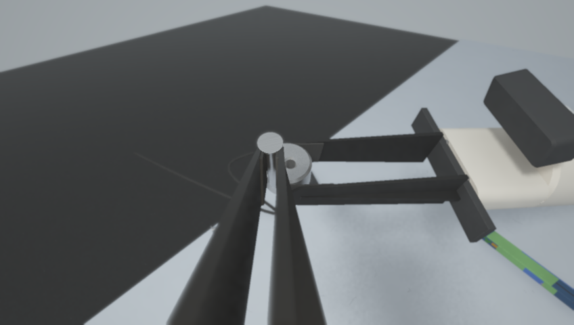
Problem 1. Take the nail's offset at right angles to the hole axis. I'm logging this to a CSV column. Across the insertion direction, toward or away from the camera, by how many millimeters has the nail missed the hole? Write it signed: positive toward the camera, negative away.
25.7

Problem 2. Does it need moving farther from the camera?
Yes.

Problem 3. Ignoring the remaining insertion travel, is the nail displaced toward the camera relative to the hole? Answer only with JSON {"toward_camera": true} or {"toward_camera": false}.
{"toward_camera": true}

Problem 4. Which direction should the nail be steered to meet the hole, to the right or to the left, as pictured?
It should be steered to the right.

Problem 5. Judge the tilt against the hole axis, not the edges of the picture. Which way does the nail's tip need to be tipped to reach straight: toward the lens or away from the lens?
Toward the lens, by 4.3°.

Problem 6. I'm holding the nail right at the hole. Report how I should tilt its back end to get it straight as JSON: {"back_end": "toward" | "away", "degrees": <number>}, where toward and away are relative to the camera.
{"back_end": "away", "degrees": 4.3}

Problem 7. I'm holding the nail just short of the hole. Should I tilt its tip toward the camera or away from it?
Toward the camera.
